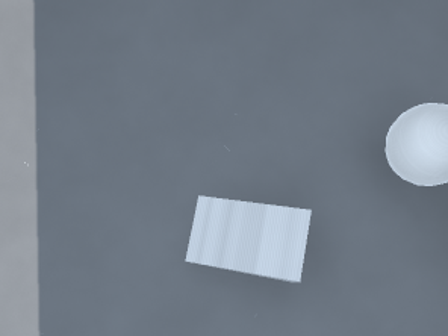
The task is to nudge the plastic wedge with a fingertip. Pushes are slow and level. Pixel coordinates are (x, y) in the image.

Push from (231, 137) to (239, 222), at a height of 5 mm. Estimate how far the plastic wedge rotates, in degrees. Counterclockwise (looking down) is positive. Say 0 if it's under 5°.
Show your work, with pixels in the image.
In the image, it goes mostly down.
The center of mass is at (260, 240).
The push's line passes left of the center of mass.
Pushing down, left of the center of mass, turns it counterclockwise.
Answer: 16
